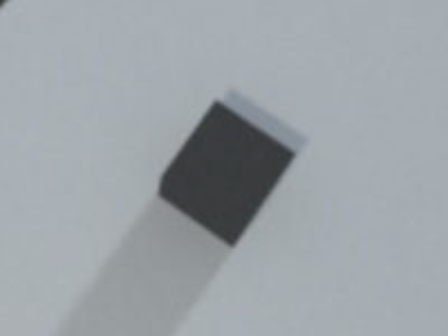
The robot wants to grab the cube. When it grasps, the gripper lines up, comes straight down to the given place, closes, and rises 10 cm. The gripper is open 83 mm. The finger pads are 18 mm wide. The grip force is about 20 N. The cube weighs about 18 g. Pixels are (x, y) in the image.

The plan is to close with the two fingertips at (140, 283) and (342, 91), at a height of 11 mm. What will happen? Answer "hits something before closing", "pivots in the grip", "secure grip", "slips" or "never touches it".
secure grip
